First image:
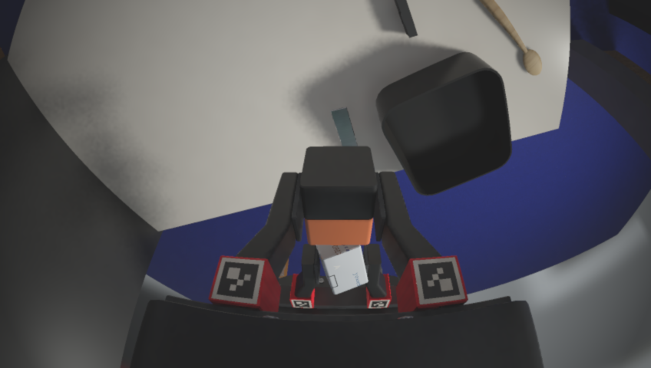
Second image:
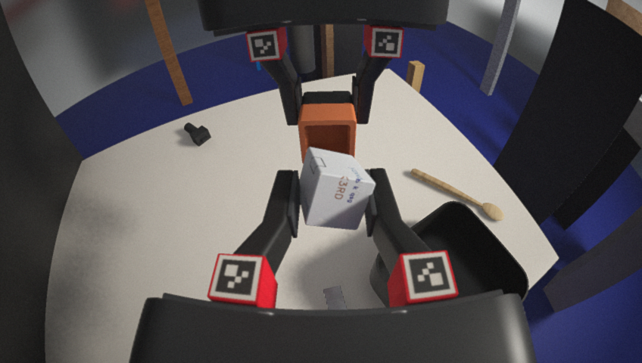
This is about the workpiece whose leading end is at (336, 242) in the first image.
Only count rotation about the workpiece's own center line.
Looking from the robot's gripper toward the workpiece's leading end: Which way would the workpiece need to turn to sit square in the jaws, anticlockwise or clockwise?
Anticlockwise

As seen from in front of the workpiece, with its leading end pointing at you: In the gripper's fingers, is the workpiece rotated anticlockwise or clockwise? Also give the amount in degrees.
Anticlockwise, 17°

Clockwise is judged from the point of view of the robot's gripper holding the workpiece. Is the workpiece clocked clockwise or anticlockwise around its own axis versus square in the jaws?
Clockwise
